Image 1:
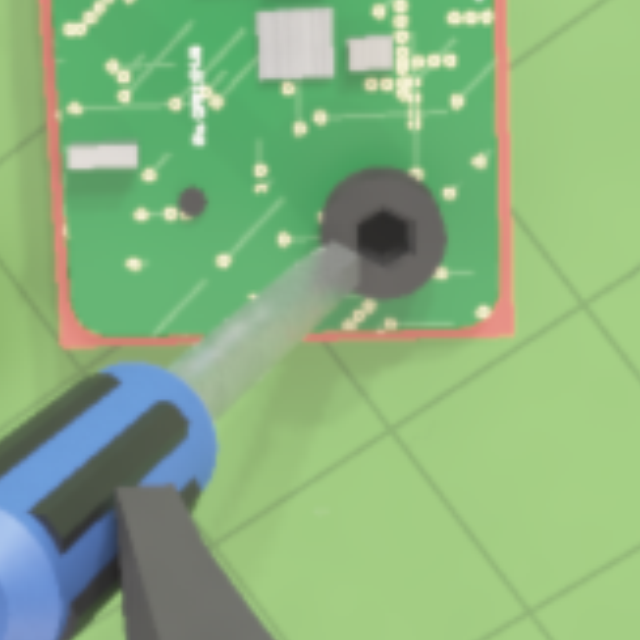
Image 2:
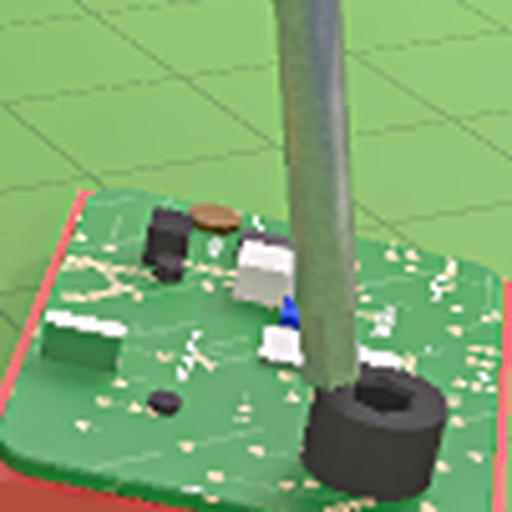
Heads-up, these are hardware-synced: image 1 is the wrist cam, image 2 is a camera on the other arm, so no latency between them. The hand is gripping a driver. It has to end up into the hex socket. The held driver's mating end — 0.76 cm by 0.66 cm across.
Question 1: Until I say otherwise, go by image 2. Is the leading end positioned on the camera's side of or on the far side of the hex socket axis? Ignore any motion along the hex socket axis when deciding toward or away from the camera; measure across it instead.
camera's side
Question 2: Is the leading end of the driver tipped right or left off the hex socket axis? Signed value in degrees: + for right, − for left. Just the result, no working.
14
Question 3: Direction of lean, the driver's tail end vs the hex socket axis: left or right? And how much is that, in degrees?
14° left
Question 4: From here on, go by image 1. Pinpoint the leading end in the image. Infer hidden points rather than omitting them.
[335, 268]
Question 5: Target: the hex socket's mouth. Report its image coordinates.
[383, 239]
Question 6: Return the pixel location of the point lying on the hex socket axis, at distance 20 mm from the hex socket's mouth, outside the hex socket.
[389, 272]
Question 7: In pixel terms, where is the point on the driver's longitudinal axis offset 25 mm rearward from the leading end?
[286, 310]
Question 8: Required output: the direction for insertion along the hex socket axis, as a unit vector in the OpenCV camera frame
[0.18, -0.18, 0.97]
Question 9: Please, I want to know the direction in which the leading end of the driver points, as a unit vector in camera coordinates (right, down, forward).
[0.41, -0.18, 0.89]
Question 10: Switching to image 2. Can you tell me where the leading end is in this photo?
[331, 378]
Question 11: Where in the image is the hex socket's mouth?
[382, 395]
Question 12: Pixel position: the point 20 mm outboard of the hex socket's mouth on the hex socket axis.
[416, 247]
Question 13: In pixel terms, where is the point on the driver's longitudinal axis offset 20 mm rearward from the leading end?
[322, 224]
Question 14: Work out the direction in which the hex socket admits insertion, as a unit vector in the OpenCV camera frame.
[-0.21, 0.84, 0.51]
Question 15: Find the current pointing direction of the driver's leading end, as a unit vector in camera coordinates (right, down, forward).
[0.04, 0.87, 0.50]
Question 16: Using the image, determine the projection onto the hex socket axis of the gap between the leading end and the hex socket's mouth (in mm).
2.3
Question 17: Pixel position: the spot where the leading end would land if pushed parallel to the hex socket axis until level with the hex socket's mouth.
[327, 395]
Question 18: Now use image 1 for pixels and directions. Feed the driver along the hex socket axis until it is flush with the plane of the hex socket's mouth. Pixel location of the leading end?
[334, 264]
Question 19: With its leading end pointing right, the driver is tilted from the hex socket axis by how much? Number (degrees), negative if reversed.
14
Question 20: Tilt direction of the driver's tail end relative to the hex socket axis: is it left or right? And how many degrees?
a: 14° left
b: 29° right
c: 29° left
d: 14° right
a
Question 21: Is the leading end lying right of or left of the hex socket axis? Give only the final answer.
left
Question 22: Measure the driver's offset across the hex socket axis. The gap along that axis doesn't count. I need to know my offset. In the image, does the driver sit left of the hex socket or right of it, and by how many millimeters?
Left of it, 6.3 mm
